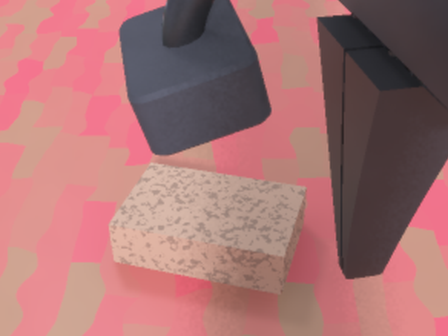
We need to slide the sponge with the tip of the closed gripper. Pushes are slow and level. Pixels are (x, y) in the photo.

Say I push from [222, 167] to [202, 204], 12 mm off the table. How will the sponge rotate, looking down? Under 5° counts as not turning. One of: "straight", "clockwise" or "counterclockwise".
counterclockwise
